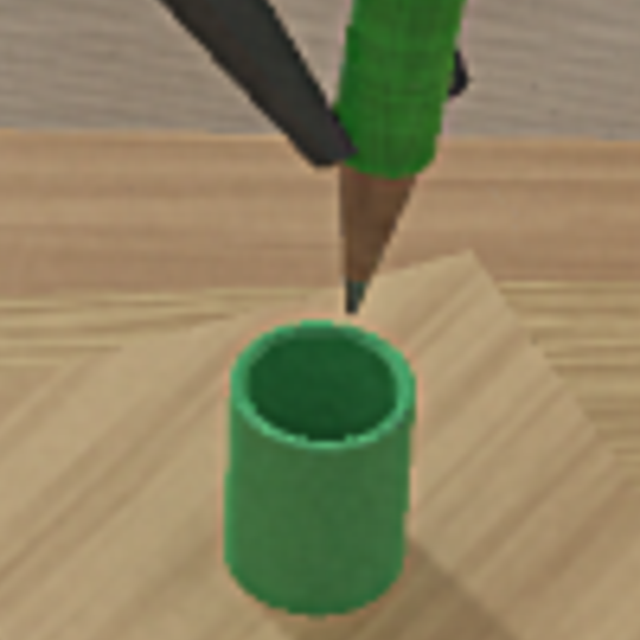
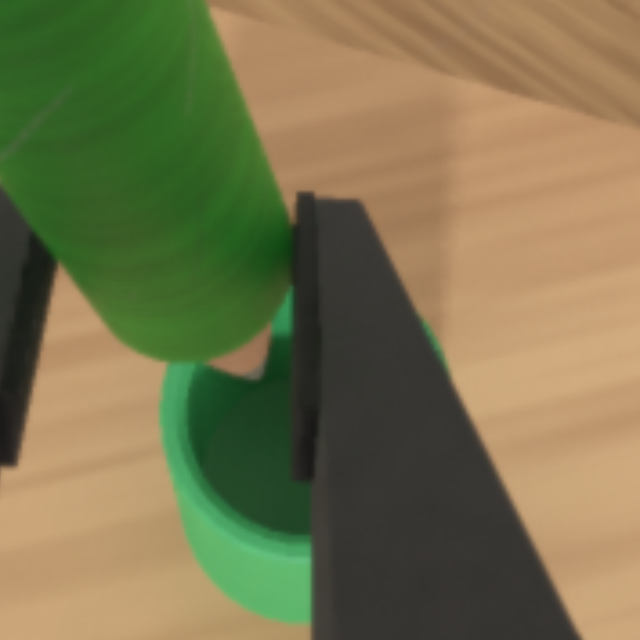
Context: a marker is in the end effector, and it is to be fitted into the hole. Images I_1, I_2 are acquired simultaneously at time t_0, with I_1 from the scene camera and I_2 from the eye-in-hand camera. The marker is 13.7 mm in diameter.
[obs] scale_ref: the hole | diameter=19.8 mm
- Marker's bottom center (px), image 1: (351, 313)
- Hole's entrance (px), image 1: (323, 382)
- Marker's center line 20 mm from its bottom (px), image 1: (373, 188)
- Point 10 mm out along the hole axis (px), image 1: (326, 326)
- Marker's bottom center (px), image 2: (254, 370)
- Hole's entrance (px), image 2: (307, 405)
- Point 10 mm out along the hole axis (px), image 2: (308, 372)
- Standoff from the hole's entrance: 9.9 mm
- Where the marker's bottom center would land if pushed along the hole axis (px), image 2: (256, 404)
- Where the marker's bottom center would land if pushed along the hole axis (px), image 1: (347, 369)
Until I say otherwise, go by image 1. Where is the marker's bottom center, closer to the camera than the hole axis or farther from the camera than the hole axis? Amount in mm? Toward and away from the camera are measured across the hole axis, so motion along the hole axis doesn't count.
2.8 mm farther
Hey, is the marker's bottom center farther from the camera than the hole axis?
Yes
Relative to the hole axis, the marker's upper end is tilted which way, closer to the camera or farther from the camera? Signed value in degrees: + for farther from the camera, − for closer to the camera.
5
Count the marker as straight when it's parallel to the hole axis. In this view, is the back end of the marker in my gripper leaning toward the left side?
No
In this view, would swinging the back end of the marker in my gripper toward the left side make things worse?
No
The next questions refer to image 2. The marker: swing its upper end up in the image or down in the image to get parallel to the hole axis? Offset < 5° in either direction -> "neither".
neither
